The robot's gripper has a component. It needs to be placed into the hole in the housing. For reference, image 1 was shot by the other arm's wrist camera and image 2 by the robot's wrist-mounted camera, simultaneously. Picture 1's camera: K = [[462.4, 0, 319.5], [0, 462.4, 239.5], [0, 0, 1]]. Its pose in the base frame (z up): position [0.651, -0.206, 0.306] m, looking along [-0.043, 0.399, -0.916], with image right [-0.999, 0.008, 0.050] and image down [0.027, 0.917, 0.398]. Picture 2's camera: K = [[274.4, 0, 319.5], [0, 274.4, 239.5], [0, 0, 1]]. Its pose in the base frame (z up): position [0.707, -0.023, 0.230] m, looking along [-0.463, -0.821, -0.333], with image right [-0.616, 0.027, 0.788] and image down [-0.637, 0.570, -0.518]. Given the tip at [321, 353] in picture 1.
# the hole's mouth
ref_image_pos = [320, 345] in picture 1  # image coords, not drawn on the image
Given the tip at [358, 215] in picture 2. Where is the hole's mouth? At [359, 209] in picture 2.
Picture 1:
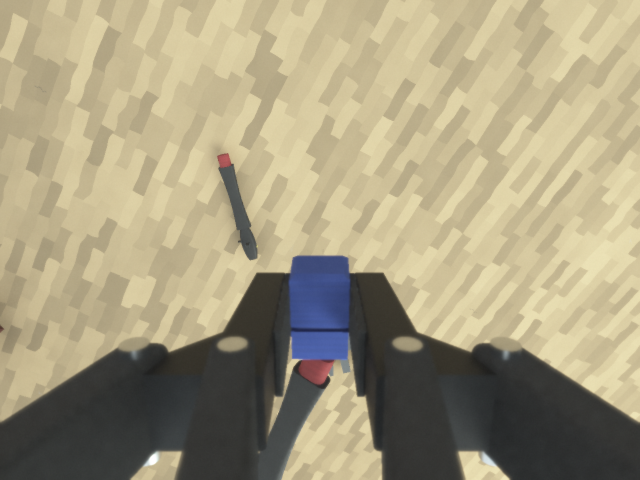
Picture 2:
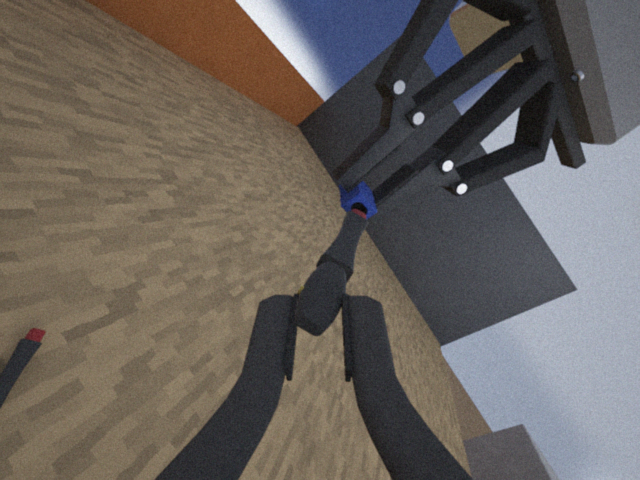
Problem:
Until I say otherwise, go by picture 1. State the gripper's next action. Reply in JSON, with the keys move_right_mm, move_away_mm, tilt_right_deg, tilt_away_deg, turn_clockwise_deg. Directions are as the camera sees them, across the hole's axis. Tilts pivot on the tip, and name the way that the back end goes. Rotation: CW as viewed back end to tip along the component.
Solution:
{"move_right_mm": -0.3, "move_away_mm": -1.3, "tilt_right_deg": 20, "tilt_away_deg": -1, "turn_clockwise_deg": 24}
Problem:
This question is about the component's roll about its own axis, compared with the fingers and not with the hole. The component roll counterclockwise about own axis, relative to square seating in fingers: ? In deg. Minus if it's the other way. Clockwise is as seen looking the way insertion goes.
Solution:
-26
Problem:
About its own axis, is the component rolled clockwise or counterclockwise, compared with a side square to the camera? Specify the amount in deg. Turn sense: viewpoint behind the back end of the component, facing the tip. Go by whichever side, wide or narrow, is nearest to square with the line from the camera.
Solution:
counterclockwise, 9 deg
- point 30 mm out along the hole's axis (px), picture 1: [320, 428]
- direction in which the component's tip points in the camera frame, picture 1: [0.34, -0.83, -0.44]
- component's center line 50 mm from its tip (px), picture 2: [336, 264]
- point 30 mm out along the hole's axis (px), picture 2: [366, 250]
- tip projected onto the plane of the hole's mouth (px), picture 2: [357, 211]
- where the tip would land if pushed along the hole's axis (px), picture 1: [321, 342]
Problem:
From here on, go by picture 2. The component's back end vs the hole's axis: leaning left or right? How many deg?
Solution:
left, 10 deg
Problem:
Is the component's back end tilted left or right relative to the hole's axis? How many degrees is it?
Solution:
left, 10 deg
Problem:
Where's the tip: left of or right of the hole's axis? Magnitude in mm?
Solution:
left, 1 mm
